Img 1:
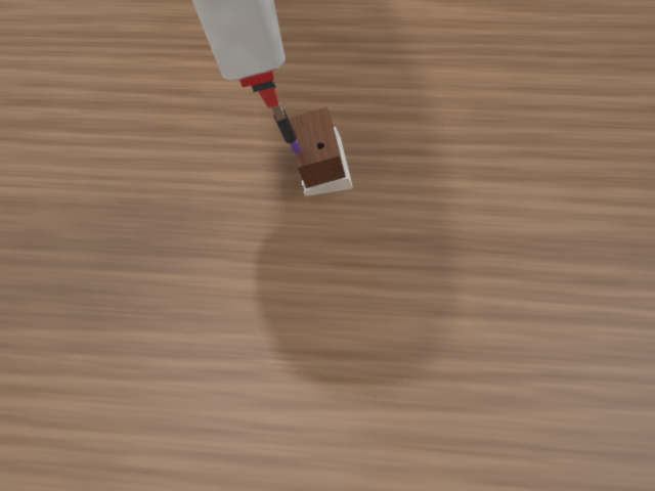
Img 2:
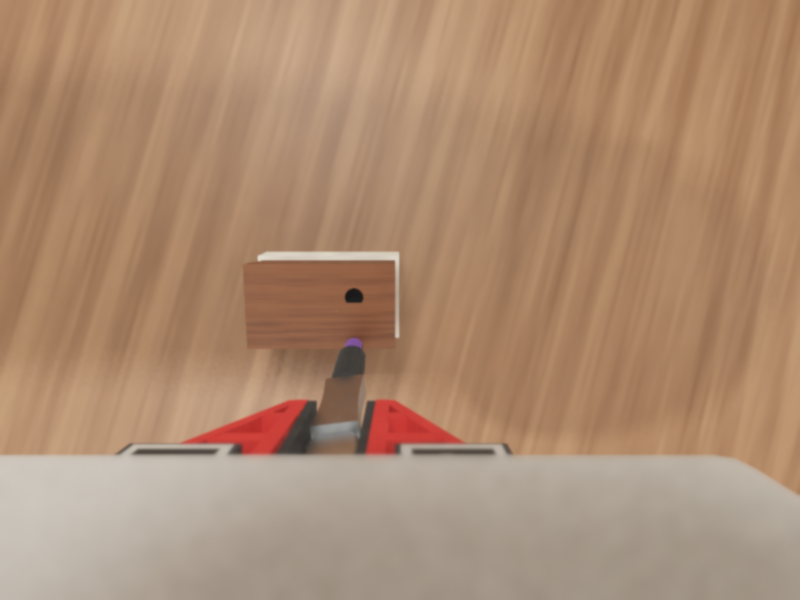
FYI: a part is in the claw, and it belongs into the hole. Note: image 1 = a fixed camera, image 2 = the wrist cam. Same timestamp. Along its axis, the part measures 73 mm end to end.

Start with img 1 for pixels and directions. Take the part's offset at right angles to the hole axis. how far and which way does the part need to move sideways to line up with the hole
15.9 mm right

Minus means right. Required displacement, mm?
-15.9 mm

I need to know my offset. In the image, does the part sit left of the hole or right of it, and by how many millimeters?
Left of it, 15.9 mm

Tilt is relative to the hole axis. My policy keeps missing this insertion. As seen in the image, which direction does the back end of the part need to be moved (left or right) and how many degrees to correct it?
Right, 3 degrees

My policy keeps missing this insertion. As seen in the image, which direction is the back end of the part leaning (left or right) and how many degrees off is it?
Left, 3 degrees

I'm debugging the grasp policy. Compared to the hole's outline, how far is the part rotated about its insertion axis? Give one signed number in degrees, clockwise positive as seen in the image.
-6°

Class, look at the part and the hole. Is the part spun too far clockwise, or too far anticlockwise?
anticlockwise
